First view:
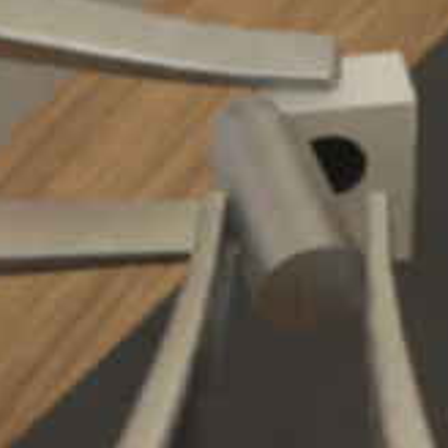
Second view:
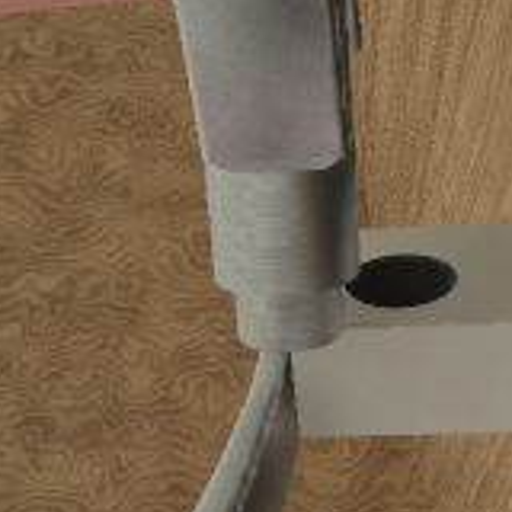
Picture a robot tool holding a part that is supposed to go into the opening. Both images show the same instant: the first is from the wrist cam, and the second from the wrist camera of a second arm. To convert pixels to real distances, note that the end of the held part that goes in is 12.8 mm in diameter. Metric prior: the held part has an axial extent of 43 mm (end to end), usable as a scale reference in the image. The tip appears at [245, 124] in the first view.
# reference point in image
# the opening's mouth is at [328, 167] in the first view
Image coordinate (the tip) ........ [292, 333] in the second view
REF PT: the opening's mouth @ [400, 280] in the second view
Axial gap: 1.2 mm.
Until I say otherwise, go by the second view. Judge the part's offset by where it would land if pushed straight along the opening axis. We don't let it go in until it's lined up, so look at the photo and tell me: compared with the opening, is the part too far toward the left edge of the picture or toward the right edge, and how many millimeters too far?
Toward the left edge, 14 mm

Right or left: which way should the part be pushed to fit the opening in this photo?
It should be pushed to the right.

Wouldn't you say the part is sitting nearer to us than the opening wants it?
Yes

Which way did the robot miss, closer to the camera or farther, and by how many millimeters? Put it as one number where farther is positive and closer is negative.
-13 mm
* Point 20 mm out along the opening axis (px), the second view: [391, 134]
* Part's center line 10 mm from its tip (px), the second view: [286, 251]
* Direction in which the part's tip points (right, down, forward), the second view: [0.05, 0.97, 0.26]
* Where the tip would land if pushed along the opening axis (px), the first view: [245, 120]
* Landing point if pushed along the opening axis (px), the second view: [293, 341]

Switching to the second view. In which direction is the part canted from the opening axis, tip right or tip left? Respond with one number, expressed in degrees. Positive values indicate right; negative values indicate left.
-1

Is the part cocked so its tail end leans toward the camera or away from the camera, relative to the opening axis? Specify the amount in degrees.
Away, 10 deg

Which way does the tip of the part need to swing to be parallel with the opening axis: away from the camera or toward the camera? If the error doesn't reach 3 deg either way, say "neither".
Away
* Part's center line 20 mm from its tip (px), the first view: [274, 194]
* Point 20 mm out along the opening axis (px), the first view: [343, 240]
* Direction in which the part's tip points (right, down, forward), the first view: [-0.22, -0.55, 0.81]

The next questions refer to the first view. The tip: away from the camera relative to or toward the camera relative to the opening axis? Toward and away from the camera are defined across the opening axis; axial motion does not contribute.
Toward

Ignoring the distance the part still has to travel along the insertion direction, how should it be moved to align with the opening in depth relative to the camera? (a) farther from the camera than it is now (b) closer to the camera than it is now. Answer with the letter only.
a

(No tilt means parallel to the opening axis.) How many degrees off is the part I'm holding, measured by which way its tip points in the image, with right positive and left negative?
-10°

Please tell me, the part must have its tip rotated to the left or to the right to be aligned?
To the right.
